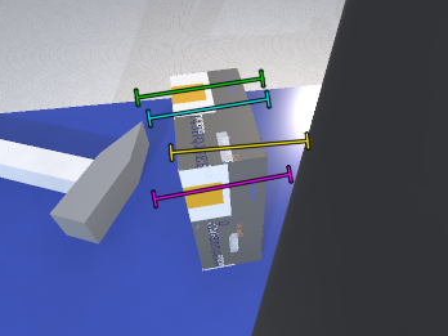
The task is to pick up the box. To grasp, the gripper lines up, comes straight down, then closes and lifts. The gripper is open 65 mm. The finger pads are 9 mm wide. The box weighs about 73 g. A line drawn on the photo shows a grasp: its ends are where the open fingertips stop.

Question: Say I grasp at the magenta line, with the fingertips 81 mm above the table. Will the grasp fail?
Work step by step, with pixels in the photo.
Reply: Open fingertips: (154, 199) and (289, 174)
Way in: clear.
The fingers overlap it by 16 mm from their tips.
Width at the pads: 39 mm
Once gripped, the pads press on it head-on.
Weight: about 73 g
Center of mass: (219, 174), 37 mm horizontally from the middle of where it's gripped
The pads can hold that.
Answer: No.
